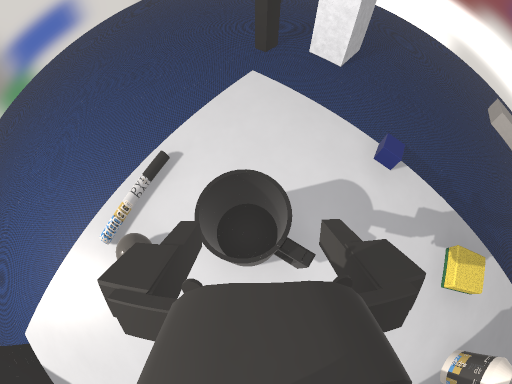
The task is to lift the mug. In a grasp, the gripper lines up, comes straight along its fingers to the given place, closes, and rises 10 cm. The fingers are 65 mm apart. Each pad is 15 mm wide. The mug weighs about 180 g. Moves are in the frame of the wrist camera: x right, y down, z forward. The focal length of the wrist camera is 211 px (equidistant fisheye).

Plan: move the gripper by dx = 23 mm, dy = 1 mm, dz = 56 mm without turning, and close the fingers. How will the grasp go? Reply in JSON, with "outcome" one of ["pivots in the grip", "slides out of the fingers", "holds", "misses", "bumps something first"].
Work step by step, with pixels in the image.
Open fingertips: (247, 221) and (326, 219)
Their height above the table: 66 mm
Way in: clear.
The fingers overlap it by 22 mm from their tips.
Width at the pads: 8 mm
Once gripped, the pads press on it head-on.
Weight: about 180 g
Center of mass: (251, 230)
The pads can hold that.
Answer: {"outcome": "holds"}

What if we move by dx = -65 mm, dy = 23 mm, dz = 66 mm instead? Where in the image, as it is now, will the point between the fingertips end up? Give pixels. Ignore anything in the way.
(185, 242)

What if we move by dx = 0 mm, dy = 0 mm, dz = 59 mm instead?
(259, 219)
